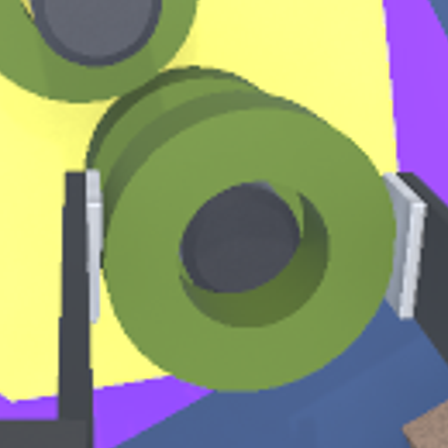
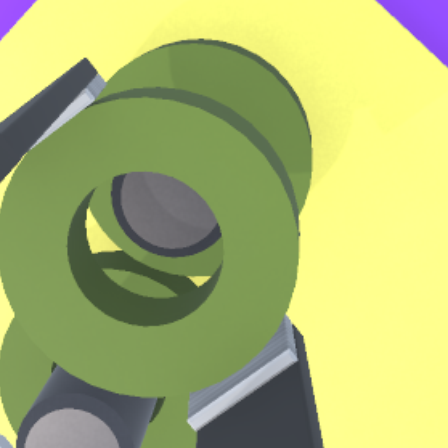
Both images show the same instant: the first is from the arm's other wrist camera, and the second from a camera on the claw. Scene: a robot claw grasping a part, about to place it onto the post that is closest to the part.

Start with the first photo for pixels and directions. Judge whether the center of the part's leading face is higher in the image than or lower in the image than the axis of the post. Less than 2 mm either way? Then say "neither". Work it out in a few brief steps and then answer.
Leading end at [234, 226], post at [244, 249]
Gap along the axis ≈ 1.3 mm
Pushed straight on, it lands at [232, 224]
Its miss has a component of 25.5 px toward the top of the picture
Scale that way ≈ 5.65 px/mm
Offset = 25.5 / 5.65 = 4.5 mm
Final answer: Higher
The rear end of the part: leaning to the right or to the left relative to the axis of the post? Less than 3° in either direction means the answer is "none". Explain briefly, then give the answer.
Leading end at [234, 226]
10 mm back along its center line: [247, 245]
If it were straight, that would be at [247, 245]
The difference has a component of 0.0 px to the left
At about 6.22 px/mm, that's 0.0 / 6.22 = 0.0 mm
Its rear end leans asin(0.0 / 10) = 0° that way
Final answer: none
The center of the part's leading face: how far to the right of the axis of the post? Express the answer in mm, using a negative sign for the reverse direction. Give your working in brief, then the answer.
Leading end at [234, 226], post at [244, 249]
Gap along the axis ≈ 1.3 mm
Pushed straight on, it lands at [232, 224]
Its miss has a component of 12.7 px to the left
Scale that way ≈ 5.84 px/mm
Offset = 12.7 / 5.84 = 2.2 mm
Final answer: -2.2
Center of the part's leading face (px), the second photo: [157, 226]
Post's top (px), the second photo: [171, 198]
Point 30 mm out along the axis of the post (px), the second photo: [146, 242]
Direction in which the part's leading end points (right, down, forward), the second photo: [0.15, -0.10, 0.98]
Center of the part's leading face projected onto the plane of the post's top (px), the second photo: [158, 225]
